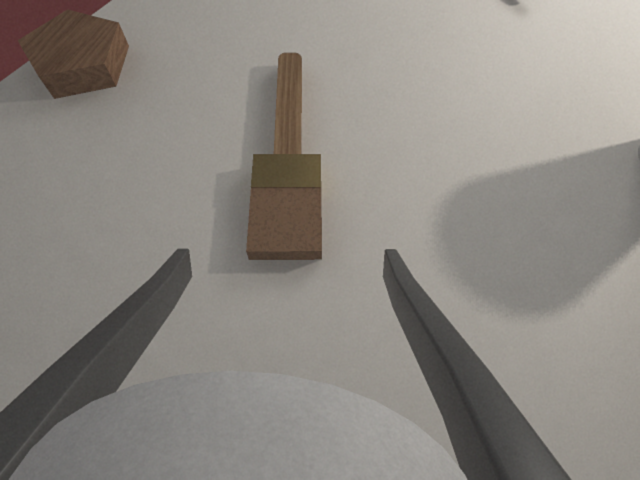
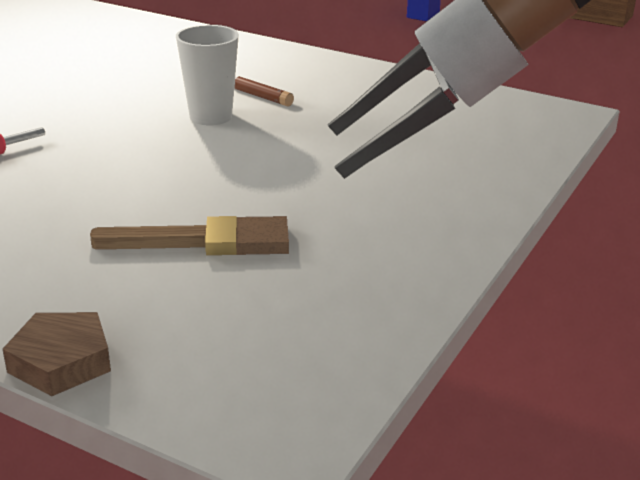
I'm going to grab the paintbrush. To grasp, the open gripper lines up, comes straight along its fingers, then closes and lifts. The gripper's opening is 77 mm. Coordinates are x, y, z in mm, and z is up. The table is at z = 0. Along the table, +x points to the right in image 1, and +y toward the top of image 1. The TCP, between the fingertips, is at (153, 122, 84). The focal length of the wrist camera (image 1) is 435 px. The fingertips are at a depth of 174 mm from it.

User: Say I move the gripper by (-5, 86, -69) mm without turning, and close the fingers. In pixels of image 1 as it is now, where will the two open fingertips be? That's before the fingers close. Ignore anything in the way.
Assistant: (228, 184) and (350, 184)

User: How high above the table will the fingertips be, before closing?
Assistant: 14 mm

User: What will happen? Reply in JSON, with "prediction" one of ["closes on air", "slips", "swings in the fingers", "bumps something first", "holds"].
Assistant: {"prediction": "holds"}

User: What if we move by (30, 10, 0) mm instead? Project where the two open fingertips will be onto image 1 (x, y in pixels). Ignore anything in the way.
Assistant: (268, 241) and (455, 242)

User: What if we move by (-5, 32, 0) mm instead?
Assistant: (188, 194) and (366, 195)

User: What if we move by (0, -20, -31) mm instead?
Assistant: (201, 333) and (376, 333)

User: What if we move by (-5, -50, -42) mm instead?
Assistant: (188, 409) and (366, 408)

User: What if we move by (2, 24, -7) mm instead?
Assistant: (206, 220) and (381, 221)

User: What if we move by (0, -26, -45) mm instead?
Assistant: (207, 355) and (373, 355)

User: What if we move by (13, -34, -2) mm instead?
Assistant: (215, 350) and (424, 350)
